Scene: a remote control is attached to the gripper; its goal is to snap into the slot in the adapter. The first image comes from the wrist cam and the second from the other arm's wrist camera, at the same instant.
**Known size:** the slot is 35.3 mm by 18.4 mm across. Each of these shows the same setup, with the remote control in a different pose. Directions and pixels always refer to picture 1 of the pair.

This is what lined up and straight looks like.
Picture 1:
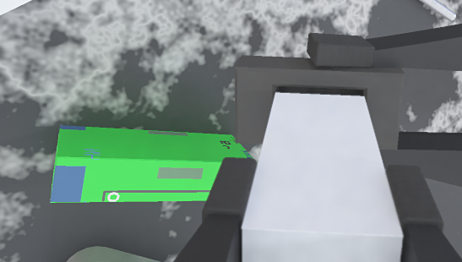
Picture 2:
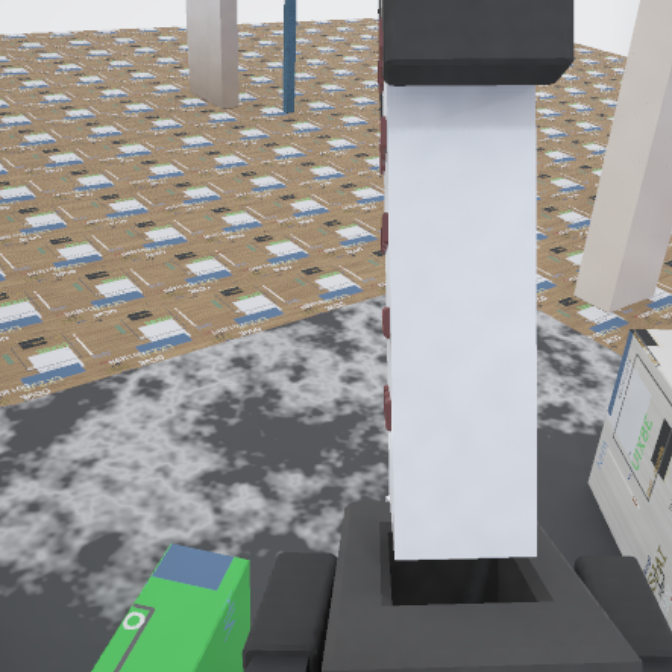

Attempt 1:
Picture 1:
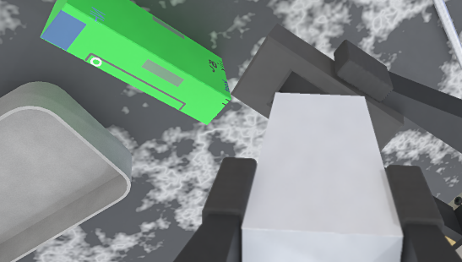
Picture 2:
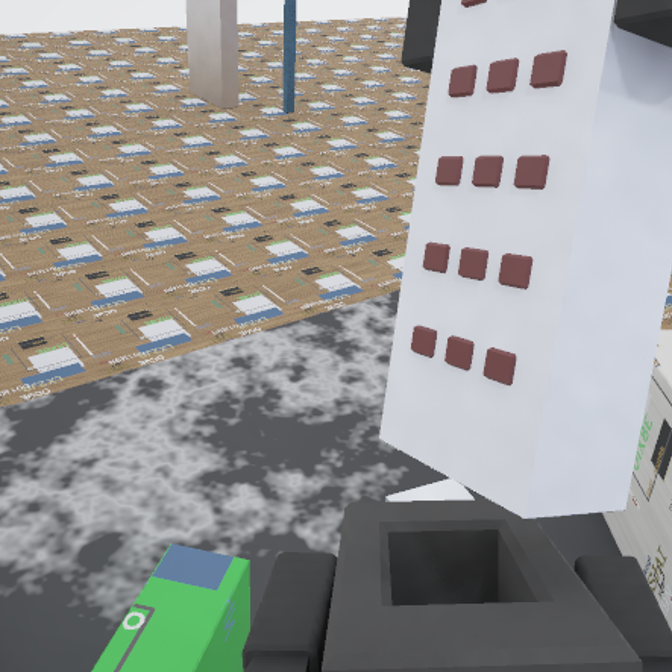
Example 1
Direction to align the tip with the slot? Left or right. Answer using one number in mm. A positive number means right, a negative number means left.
-1.8

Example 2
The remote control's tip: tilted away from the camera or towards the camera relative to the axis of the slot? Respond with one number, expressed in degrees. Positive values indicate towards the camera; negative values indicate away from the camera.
-7.3

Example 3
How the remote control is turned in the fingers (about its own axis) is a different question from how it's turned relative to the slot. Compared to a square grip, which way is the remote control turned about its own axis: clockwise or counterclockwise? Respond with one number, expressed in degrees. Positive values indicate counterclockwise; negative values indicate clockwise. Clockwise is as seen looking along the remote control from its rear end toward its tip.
0.0

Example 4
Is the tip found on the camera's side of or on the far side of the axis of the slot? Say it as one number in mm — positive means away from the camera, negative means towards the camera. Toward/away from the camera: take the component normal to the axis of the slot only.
-5.4
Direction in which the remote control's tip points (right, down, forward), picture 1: [0.04, -0.28, 0.96]
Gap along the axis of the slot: 12.1 mm

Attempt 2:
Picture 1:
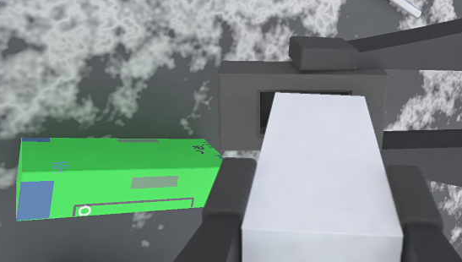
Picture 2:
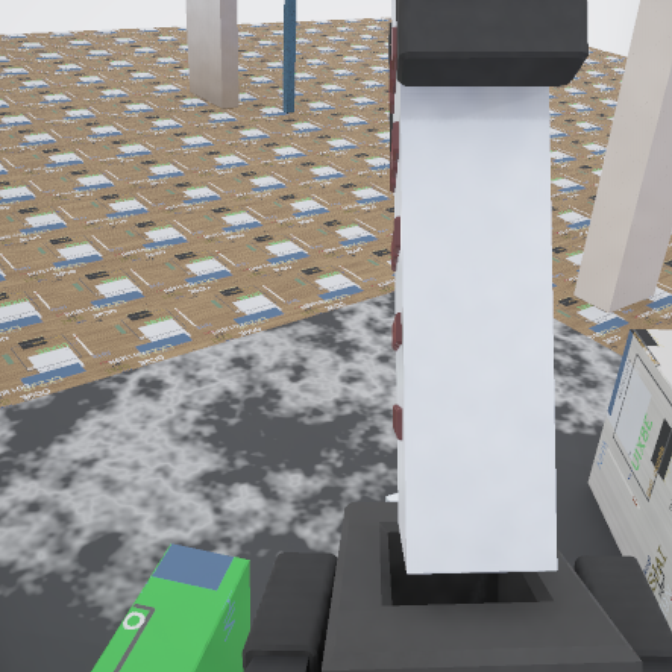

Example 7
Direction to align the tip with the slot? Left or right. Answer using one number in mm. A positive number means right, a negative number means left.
-5.7

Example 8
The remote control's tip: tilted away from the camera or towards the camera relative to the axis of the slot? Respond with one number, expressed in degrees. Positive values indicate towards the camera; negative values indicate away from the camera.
-1.6

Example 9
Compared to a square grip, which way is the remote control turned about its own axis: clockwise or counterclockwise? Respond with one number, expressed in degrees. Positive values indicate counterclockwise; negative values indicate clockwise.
0.0
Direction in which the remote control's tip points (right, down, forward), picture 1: [0.04, -0.28, 0.96]
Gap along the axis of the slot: 3.4 mm
